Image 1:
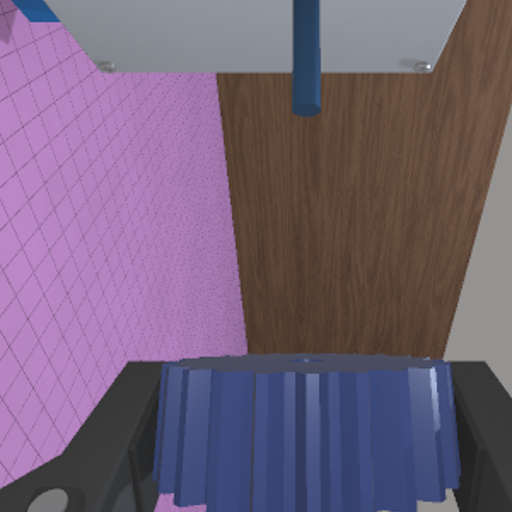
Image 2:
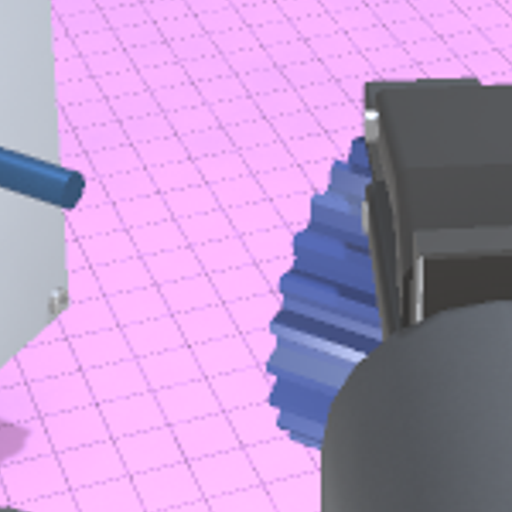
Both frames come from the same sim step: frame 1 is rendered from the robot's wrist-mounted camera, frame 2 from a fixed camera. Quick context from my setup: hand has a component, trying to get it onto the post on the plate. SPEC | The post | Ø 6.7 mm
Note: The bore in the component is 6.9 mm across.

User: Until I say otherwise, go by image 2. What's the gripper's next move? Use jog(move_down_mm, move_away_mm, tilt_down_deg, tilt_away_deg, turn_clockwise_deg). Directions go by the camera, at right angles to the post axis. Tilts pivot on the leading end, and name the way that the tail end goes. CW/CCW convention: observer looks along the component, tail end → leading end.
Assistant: jog(0.0, 0.0, 0, 0, 0)
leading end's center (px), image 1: (306, 360)
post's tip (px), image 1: (306, 110)
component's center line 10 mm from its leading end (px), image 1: (306, 417)
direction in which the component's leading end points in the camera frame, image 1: [0.00, -0.96, 0.29]
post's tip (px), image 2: (73, 190)
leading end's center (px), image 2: (350, 281)
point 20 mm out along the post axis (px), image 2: (172, 223)
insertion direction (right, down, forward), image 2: [-0.89, -0.24, 0.39]
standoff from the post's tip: 53.9 mm
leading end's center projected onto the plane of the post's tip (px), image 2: (73, 190)
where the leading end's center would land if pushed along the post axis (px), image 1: (306, 110)
